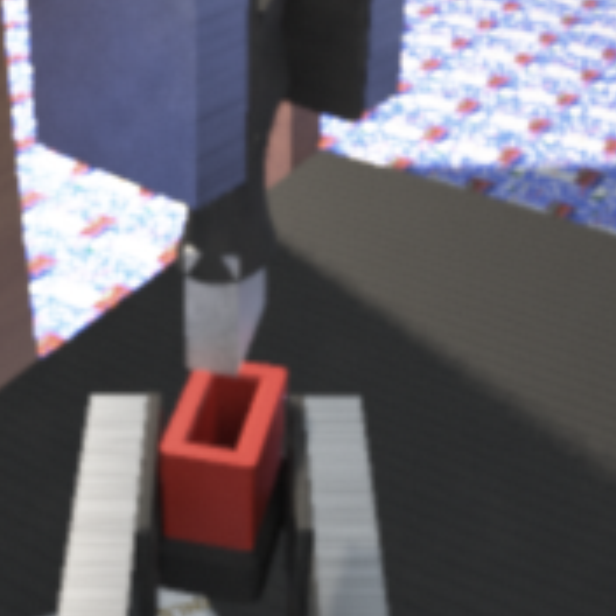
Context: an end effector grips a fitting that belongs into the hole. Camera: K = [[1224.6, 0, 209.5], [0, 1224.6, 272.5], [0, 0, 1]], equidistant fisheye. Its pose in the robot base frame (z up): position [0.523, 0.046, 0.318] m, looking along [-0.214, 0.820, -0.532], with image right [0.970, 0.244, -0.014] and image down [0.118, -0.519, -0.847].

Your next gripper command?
It's lined up and straight, so guide it straight in.
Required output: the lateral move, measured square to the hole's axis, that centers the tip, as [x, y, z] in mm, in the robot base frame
[0.0, -0.1, 0.0]
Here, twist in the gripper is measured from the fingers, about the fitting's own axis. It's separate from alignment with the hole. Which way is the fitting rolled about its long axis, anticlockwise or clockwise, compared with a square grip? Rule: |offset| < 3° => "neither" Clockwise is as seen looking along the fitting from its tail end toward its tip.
anticlockwise
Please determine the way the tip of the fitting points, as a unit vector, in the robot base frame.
[-0.01, 0.01, -1.00]
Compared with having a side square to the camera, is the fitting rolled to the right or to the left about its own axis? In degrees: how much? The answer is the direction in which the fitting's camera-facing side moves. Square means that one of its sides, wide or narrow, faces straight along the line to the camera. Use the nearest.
13° left
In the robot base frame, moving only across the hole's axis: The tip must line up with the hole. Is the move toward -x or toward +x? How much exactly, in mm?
0.0 mm
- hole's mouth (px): x=225, y=408
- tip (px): x=226, y=339
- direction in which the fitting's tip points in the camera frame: [0.01, 0.84, 0.54]
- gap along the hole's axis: 10.3 mm
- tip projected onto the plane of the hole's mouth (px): x=225, y=407
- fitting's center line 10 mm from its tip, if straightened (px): x=227, y=267
